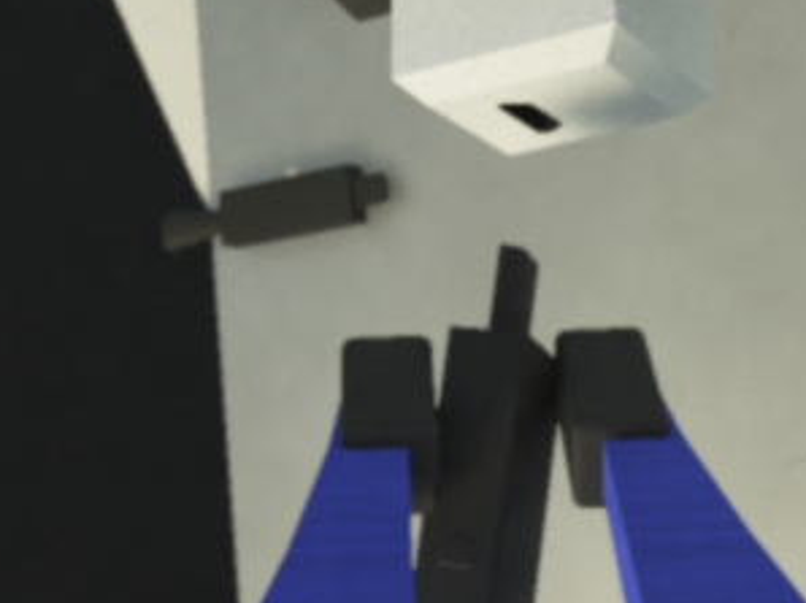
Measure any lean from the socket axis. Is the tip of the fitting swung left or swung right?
It's swung right.
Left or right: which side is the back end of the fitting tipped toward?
Left
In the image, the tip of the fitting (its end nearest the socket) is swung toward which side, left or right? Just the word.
right
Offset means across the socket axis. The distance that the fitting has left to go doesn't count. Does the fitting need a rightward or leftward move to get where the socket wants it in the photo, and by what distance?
Rightward, 1.1 mm
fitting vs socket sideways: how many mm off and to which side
1.1 mm, left
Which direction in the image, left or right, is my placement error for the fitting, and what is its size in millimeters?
Left, 1.1 mm
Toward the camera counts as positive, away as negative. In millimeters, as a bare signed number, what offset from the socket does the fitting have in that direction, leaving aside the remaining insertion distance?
6.0
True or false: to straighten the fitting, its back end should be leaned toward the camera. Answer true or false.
true
